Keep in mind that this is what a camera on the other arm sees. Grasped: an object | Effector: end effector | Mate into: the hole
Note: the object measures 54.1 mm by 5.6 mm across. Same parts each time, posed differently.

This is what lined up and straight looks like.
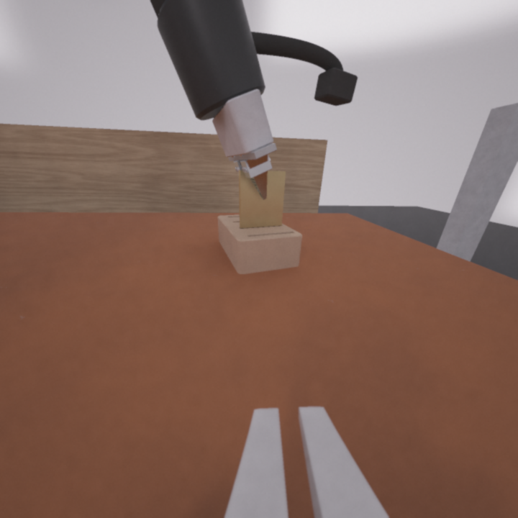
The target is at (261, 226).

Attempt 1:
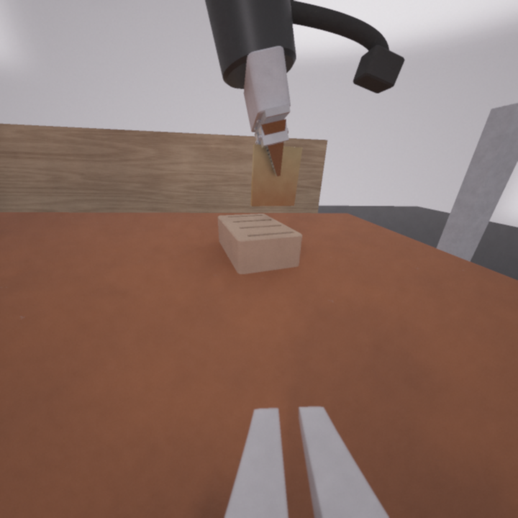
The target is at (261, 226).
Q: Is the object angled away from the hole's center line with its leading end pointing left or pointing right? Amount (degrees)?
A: Left, 2.2°
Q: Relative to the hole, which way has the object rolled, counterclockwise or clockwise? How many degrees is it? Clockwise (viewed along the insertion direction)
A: Clockwise, 4.3°
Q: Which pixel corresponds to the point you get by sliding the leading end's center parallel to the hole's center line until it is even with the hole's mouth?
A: (271, 225)
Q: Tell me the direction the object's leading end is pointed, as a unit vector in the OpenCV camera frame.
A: [-0.06, 0.87, 0.49]
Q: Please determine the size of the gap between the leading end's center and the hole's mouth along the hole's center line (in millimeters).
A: 25.2 mm

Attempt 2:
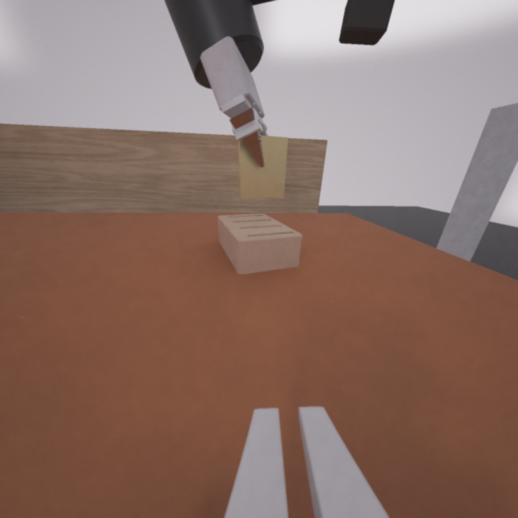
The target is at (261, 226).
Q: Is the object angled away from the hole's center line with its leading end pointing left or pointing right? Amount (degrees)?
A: 0.0°
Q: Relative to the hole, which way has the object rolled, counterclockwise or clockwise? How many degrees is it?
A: 0.0°
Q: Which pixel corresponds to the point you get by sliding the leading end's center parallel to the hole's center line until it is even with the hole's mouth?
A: (261, 226)
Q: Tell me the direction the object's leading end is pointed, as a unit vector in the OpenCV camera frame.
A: [-0.03, 0.91, 0.41]
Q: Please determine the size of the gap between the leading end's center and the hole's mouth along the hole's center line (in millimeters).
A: 33.9 mm

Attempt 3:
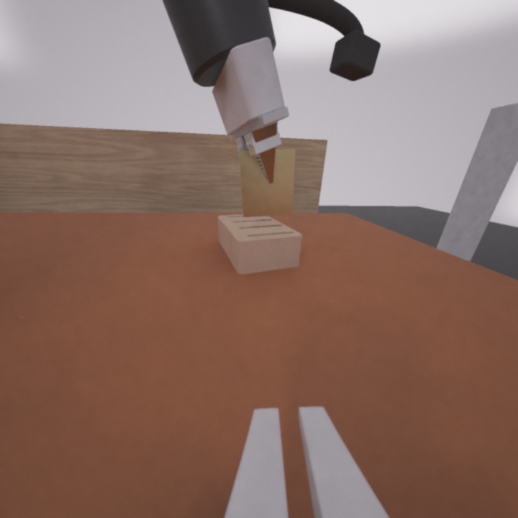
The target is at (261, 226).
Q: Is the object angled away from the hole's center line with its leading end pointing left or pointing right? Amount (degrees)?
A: Right, 3.1°
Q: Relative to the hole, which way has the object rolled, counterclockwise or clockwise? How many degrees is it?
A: Clockwise, 13.4°
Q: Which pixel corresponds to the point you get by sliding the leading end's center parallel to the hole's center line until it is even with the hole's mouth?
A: (267, 232)
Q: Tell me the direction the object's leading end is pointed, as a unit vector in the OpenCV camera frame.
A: [0.03, 0.89, 0.46]
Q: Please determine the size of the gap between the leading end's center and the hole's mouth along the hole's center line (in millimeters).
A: 19.2 mm

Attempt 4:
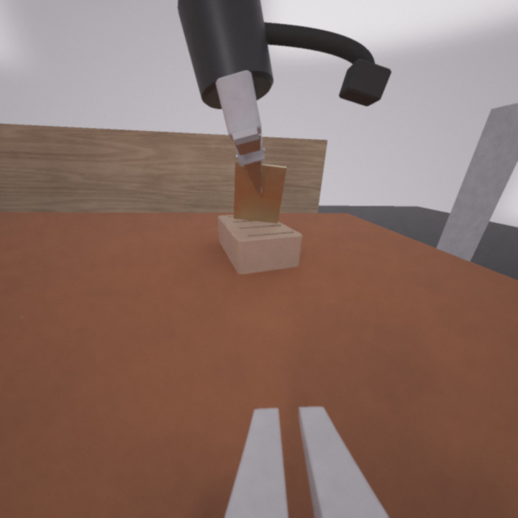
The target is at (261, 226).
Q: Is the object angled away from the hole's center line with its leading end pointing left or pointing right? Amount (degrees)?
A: Left, 4.2°
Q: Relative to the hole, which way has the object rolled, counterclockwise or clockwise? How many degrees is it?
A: Clockwise, 21.5°
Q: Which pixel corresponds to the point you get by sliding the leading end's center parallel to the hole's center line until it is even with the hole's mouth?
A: (255, 226)
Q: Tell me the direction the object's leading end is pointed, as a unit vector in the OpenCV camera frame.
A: [-0.10, 0.81, 0.57]
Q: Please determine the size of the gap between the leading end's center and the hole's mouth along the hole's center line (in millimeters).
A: 7.7 mm

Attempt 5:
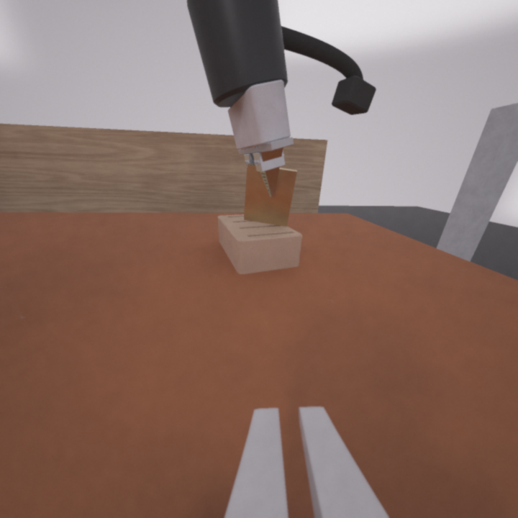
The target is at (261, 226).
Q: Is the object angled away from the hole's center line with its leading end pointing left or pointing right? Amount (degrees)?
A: Left, 4.5°
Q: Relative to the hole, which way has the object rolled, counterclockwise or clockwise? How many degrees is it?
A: Clockwise, 28.9°
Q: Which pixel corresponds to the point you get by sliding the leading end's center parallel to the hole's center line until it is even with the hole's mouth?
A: (265, 226)
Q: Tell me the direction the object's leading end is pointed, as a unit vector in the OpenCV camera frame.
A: [-0.10, 0.83, 0.55]
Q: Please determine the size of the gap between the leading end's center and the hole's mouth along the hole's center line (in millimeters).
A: 4.7 mm

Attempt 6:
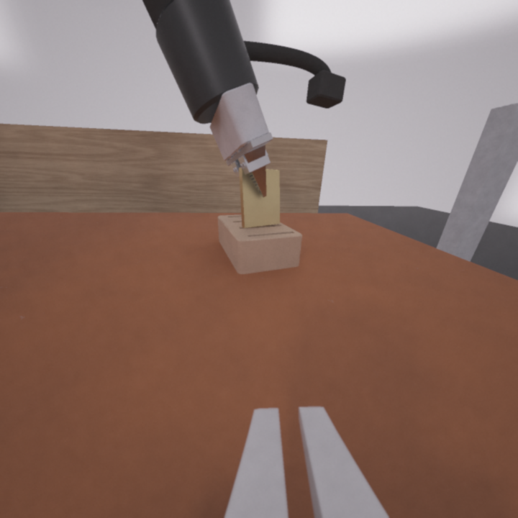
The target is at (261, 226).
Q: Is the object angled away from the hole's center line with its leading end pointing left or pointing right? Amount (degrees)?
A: Right, 3.3°
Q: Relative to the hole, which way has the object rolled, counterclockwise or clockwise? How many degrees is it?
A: Counterclockwise, 17.7°
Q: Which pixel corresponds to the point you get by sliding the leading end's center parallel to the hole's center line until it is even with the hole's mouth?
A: (261, 227)
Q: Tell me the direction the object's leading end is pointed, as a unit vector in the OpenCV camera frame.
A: [0.03, 0.96, 0.29]
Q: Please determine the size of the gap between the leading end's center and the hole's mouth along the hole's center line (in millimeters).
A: 2.3 mm

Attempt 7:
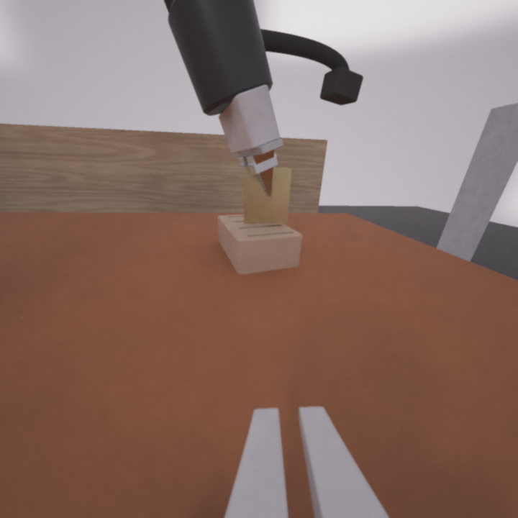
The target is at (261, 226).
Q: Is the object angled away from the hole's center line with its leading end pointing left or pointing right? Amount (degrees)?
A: Right, 0.1°
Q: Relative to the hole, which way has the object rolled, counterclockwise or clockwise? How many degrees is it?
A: Clockwise, 14.8°
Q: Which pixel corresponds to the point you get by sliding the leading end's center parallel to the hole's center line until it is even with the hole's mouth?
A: (265, 226)
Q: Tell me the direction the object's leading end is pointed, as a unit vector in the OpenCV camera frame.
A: [-0.03, 0.91, 0.41]
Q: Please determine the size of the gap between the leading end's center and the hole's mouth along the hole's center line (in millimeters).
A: 3.8 mm
